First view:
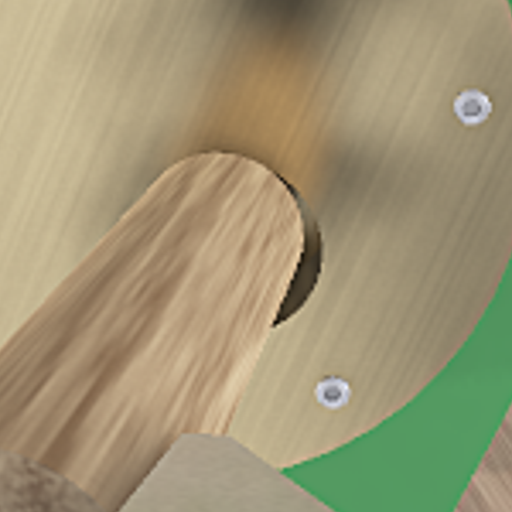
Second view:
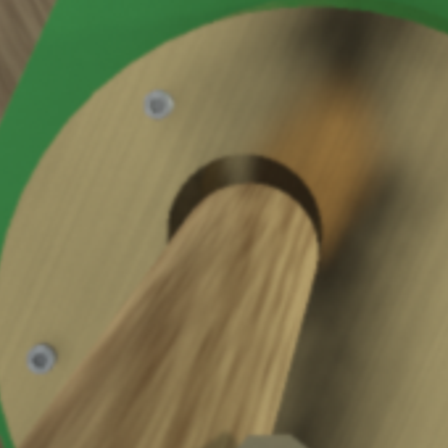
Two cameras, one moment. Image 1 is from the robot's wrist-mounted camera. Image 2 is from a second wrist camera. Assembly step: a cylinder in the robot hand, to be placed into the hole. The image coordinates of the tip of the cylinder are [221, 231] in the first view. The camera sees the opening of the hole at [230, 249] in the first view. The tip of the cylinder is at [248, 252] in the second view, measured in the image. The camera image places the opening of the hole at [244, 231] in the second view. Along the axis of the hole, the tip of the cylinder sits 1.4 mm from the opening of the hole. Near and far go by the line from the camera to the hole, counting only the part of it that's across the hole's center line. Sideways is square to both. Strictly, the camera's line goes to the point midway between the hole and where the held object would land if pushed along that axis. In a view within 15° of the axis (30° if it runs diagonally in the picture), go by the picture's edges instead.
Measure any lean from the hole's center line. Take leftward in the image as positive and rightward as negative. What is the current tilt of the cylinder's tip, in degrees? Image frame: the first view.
-2.0°
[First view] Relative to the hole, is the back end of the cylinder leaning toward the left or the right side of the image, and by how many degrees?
Toward the left side, 2.0 degrees
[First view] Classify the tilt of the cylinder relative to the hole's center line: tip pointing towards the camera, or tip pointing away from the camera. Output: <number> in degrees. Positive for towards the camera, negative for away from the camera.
1.0
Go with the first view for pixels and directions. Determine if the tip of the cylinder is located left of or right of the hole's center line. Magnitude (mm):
2.0 mm left
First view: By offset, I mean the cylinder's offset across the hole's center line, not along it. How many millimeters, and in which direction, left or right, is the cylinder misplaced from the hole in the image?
2.0 mm, left
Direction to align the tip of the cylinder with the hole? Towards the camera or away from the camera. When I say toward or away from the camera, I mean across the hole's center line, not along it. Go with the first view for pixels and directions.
Away
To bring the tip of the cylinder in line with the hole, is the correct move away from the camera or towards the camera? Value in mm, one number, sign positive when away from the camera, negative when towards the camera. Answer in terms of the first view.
2.2
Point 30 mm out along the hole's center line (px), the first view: [193, 328]
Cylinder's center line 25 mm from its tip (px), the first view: [181, 293]
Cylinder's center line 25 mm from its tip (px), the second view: [220, 310]
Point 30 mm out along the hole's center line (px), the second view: [199, 298]
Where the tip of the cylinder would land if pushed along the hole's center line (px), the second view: [250, 249]
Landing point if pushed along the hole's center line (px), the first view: [223, 228]
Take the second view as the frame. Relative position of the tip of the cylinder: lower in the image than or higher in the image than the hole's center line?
Lower
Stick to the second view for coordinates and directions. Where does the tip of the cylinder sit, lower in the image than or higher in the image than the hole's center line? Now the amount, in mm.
2.8 mm lower
